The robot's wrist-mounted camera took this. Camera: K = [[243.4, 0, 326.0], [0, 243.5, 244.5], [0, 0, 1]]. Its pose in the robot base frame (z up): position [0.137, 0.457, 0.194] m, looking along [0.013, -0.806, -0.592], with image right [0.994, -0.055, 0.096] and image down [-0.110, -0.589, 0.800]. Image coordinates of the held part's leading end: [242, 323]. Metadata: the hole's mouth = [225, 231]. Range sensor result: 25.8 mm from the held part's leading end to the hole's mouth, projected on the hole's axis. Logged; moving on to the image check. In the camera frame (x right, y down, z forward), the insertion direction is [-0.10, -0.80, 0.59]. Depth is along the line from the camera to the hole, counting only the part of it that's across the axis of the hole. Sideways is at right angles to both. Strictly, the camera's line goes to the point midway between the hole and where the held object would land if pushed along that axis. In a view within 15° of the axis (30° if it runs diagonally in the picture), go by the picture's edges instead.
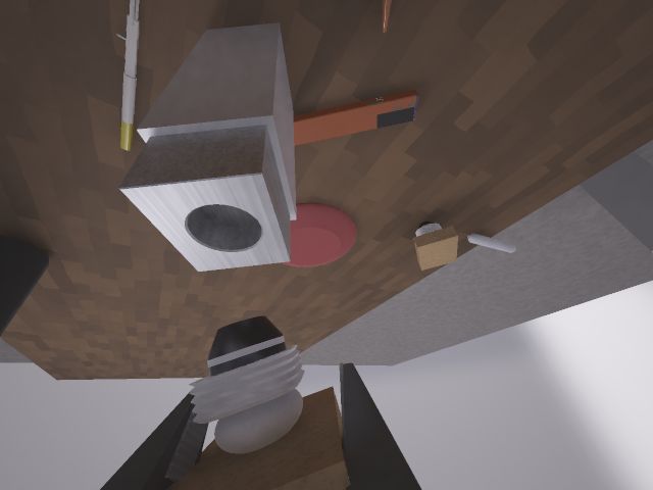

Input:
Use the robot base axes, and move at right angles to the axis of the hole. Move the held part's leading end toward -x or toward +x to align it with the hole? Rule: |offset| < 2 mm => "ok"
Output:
-x

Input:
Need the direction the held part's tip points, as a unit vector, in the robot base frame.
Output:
[-0.20, 0.31, -0.93]

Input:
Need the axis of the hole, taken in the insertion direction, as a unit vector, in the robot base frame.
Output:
[0.00, 0.00, -1.00]

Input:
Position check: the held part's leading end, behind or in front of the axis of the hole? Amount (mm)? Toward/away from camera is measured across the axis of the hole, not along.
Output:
14 mm behind

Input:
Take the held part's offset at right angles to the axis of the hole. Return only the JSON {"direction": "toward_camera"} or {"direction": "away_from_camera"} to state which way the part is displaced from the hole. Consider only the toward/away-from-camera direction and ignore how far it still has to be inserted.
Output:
{"direction": "away_from_camera"}

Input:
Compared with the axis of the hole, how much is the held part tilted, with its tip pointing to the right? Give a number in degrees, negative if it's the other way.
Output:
-18

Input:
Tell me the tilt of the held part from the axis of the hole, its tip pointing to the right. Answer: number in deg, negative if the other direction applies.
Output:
-18

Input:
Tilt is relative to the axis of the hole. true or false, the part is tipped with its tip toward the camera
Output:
true

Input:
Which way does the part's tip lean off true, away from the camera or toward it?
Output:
Toward

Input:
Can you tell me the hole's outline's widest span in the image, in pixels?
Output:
76

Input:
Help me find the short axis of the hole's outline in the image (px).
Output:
44

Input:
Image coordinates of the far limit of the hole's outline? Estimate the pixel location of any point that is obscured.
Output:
[224, 250]

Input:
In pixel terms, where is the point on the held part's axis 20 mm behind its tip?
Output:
[255, 389]

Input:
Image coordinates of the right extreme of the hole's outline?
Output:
[261, 236]

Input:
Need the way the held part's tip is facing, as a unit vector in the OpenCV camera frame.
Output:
[-0.31, -0.90, 0.30]

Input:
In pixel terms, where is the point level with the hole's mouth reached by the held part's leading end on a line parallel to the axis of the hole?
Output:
[249, 257]

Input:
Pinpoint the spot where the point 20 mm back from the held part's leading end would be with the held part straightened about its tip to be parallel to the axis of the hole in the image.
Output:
[234, 394]

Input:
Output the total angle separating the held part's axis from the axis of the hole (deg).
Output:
22
